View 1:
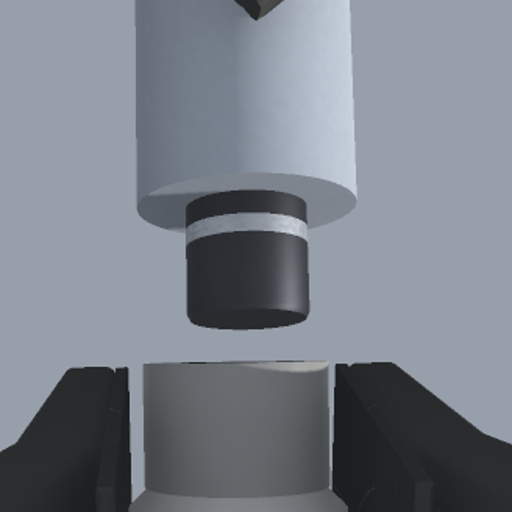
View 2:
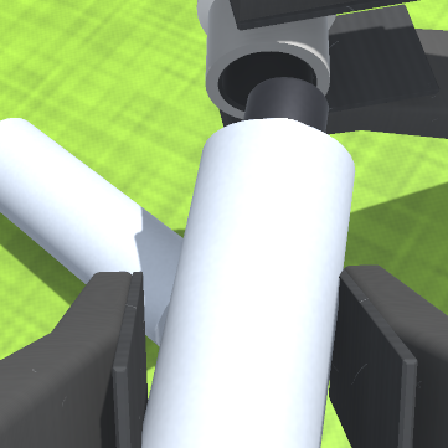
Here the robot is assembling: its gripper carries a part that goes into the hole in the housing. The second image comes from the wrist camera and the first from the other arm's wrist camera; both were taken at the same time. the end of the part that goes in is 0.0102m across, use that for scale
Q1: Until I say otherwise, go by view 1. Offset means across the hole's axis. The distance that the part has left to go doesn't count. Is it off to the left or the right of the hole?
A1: right
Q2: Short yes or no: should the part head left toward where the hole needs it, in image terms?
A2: Yes
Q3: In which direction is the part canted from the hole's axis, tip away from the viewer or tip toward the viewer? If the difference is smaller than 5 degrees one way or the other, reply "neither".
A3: Toward
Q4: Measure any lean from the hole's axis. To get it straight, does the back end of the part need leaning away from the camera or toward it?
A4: Toward the camera
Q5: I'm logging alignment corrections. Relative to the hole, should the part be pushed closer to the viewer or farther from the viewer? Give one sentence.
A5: It should be pushed farther from the viewer.
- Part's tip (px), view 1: [248, 319]
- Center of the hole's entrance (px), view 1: [234, 362]
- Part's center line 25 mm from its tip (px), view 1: [242, 36]
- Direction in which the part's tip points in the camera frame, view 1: [0.01, 0.99, -0.13]
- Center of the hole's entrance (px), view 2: [267, 84]
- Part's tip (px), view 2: [288, 103]
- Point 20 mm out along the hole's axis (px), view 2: [267, 221]
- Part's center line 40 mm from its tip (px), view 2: [236, 405]
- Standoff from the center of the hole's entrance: 4 mm
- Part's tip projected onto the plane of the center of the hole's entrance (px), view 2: [287, 80]
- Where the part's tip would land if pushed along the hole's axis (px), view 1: [248, 362]
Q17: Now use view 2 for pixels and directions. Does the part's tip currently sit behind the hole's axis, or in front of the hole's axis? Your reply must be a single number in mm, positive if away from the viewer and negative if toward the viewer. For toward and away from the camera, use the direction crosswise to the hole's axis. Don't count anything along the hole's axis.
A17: -1
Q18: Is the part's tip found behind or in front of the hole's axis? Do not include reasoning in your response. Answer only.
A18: In front
